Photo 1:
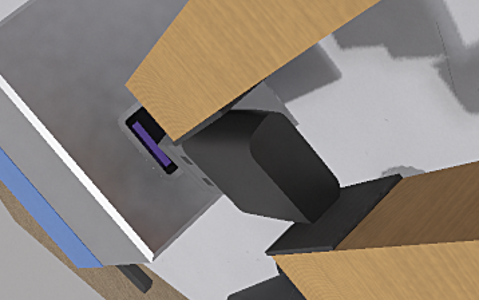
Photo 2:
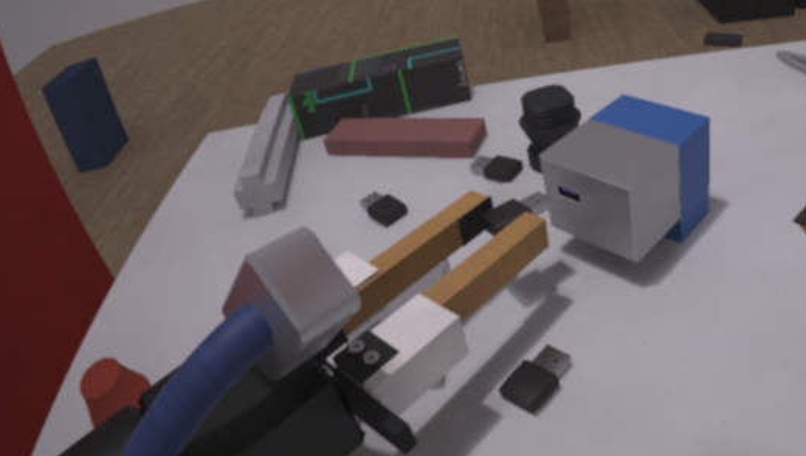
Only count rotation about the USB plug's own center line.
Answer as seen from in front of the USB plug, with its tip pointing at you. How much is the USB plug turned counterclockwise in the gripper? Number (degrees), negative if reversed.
-10.4
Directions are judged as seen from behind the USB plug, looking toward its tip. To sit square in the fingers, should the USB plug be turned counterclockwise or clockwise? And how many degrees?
Clockwise, 10.4°
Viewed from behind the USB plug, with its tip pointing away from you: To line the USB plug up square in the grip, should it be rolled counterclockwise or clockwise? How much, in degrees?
Clockwise, 10.4°
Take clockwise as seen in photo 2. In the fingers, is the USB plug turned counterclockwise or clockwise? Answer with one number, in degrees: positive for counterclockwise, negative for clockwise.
10.4
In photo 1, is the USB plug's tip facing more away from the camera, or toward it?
Away
